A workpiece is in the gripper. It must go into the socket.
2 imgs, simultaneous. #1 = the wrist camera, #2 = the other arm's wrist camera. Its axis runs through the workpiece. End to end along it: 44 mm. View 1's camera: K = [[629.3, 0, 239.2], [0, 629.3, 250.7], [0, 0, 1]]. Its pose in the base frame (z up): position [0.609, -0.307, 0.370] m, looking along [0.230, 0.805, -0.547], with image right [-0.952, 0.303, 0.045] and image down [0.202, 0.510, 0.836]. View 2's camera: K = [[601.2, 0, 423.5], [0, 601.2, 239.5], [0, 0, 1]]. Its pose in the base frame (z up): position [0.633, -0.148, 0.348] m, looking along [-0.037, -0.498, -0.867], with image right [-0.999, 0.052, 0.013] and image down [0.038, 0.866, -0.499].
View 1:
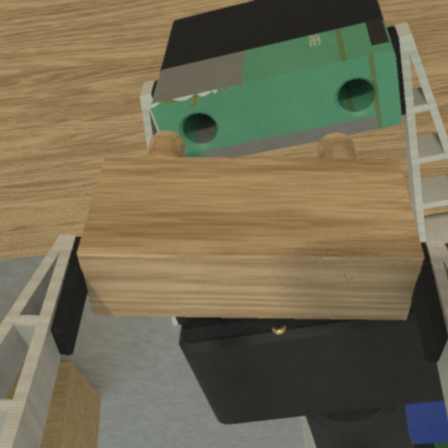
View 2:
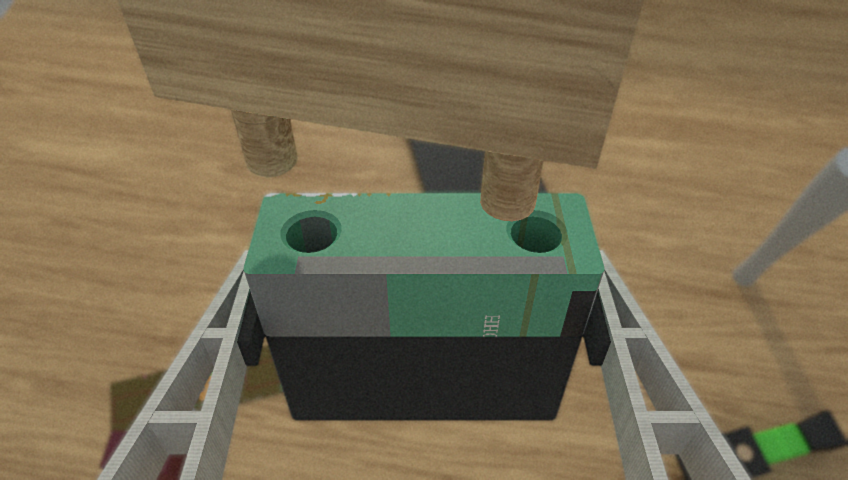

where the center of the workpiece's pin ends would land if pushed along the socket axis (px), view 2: (388, 231)

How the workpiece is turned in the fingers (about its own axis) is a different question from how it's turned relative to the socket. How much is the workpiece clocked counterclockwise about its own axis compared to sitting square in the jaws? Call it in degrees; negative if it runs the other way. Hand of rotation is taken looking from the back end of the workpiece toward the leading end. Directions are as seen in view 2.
+0.3
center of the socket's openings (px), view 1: (276, 114)
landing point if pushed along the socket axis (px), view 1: (252, 120)
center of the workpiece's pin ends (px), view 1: (251, 145)
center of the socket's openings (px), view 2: (423, 230)
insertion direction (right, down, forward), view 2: [0.00, 0.70, 0.71]

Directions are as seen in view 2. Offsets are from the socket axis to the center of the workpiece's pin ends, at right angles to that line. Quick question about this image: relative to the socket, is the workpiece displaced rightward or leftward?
It's displaced leftward.
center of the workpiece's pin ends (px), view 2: (386, 182)
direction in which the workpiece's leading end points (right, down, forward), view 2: [0.00, 0.68, 0.74]
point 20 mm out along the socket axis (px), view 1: (277, 163)

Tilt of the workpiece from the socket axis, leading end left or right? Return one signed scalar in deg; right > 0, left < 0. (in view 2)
0.0
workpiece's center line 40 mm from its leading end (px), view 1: (249, 273)

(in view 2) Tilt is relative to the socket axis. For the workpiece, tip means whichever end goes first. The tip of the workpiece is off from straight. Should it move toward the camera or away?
toward

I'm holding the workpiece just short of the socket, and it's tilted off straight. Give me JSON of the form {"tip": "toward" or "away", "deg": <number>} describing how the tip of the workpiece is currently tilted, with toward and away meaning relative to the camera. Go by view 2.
{"tip": "away", "deg": 1.9}
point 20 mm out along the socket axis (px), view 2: (423, 133)
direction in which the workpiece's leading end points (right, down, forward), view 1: [0.02, -0.70, 0.71]

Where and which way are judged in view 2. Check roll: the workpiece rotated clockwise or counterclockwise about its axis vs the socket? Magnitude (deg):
clockwise, 14.5°

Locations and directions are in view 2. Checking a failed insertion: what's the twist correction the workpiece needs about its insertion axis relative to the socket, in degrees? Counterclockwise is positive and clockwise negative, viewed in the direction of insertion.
14.5°

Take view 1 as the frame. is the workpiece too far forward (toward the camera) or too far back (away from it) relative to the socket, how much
too far back, 1.6 mm

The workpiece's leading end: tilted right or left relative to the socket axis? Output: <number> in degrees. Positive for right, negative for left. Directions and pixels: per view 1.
-0.5

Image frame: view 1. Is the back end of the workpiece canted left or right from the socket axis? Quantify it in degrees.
right, 0.5°
